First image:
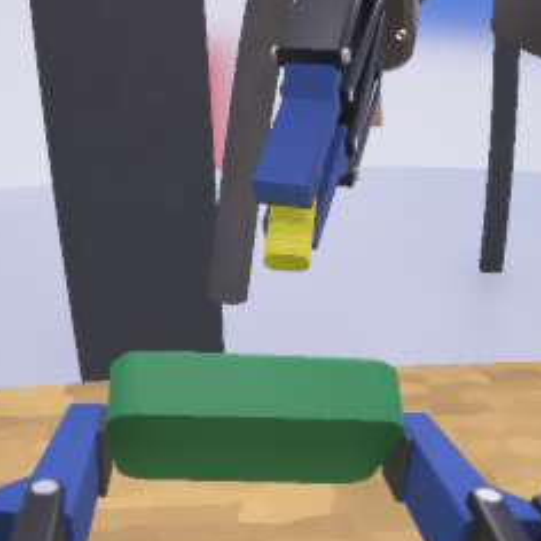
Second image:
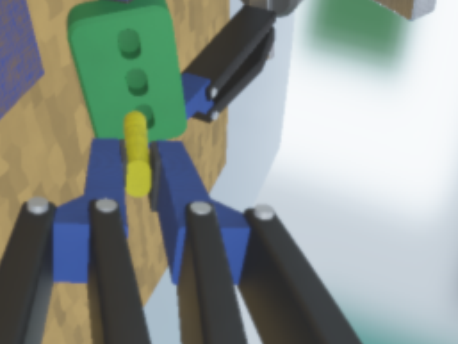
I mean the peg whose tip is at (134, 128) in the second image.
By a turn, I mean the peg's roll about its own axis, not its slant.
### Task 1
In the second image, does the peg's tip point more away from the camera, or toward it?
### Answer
away
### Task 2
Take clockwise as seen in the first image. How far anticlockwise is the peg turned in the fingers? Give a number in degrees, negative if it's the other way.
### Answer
-5
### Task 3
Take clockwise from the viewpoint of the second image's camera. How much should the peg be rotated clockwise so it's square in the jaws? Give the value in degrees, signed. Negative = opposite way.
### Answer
5
